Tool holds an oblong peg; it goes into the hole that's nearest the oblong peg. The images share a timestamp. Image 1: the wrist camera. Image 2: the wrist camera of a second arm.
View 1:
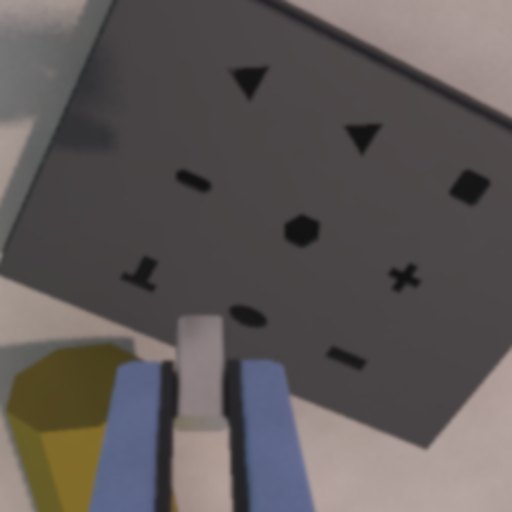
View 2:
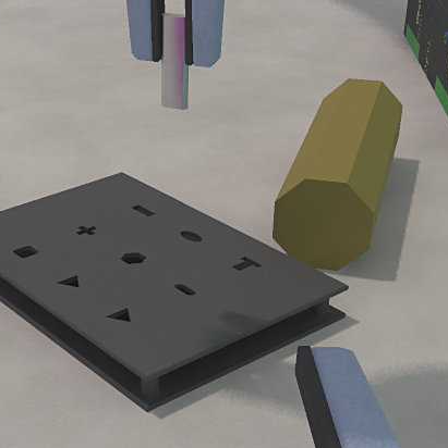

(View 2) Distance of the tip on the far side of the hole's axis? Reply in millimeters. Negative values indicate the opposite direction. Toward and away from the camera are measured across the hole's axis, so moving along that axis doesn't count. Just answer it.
-3.1
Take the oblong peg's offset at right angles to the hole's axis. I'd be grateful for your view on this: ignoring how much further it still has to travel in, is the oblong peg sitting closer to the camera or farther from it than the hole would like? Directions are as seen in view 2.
closer
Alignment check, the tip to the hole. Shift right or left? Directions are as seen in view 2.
right
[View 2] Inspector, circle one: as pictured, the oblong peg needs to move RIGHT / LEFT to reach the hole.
Right
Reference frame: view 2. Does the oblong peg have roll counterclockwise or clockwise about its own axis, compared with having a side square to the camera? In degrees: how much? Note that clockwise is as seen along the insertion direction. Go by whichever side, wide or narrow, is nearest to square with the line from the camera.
clockwise, 23°
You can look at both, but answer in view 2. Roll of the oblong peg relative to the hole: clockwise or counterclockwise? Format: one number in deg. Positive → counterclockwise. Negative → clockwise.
27
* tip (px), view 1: [201, 323]
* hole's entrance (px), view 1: [193, 181]
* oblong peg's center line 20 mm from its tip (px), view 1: [200, 403]
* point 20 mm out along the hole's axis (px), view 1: [191, 228]
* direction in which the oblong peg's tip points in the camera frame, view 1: [0.01, -0.57, 0.82]
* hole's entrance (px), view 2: [185, 289]
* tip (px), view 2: [174, 106]
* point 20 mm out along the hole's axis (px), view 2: [186, 230]
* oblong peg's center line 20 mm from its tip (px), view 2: [175, 32]
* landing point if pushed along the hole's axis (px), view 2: [172, 294]
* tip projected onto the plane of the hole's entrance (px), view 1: [204, 162]
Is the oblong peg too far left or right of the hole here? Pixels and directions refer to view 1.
right
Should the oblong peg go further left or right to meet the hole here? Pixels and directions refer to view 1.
left
